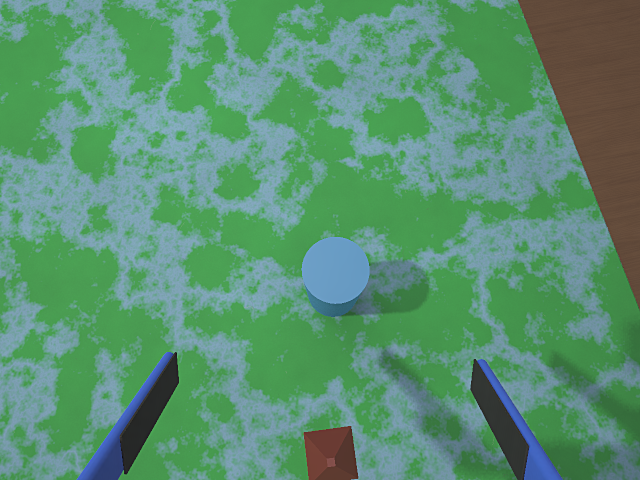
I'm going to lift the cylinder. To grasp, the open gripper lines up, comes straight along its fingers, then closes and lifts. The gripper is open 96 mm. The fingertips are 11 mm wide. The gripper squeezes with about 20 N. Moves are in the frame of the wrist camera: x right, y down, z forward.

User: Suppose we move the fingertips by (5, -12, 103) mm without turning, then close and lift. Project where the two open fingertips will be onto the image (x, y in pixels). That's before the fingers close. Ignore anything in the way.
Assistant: (247, 292) and (417, 296)

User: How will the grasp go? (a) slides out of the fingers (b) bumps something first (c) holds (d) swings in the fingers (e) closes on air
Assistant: c

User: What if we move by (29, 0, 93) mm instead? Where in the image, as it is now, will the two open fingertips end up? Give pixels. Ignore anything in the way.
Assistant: (286, 317) and (464, 320)

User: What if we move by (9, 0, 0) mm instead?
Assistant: (204, 367) and (498, 374)

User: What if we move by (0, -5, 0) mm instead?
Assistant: (178, 352) and (471, 359)

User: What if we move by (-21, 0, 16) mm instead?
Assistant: (134, 354) and (397, 360)
